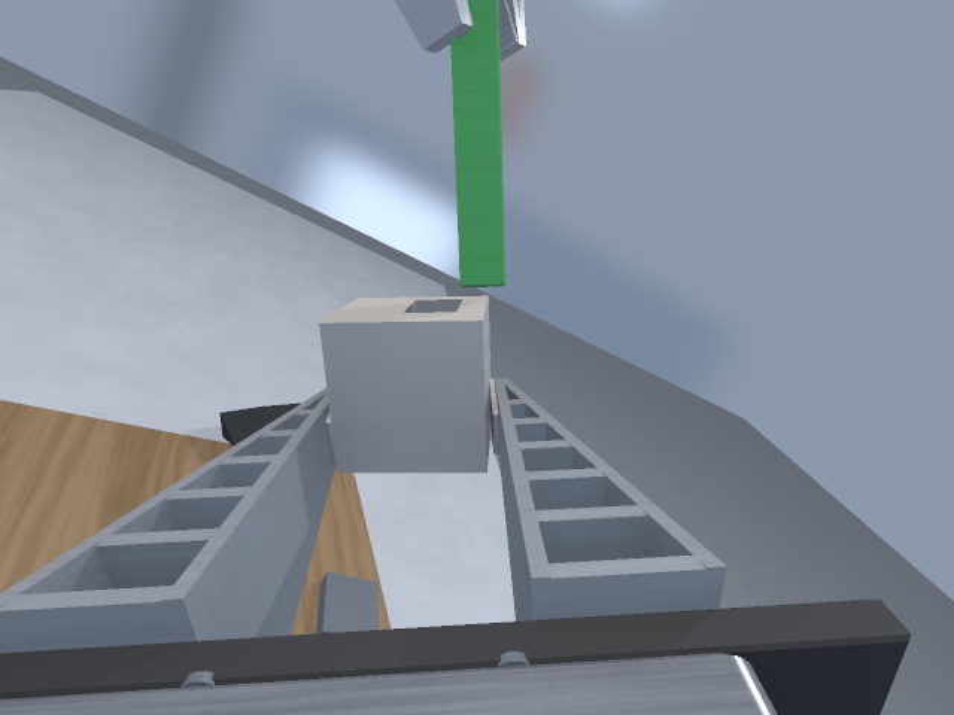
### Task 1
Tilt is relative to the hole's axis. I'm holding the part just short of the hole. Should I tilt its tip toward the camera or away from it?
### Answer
Away from the camera.
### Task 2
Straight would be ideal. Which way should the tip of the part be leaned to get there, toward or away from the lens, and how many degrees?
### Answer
Away from the lens, 9°
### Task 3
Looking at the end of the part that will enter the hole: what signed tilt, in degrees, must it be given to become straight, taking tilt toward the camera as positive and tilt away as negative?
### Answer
-9°
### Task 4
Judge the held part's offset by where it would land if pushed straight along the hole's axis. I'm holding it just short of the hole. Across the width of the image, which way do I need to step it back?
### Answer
To the left.
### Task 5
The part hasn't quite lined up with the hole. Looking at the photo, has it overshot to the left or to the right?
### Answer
It has overshot to the right.
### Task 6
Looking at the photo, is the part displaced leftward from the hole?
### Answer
No
